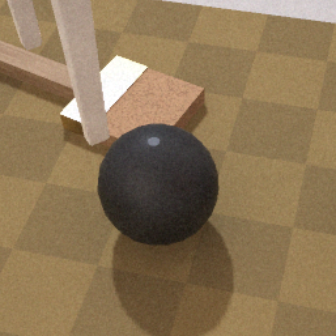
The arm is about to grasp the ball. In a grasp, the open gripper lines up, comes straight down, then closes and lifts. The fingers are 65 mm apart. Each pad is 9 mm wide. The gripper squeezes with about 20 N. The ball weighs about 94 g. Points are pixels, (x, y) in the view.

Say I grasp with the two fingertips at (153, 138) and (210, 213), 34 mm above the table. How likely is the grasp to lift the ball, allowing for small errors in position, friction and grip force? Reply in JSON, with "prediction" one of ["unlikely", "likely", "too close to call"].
{"prediction": "too close to call"}
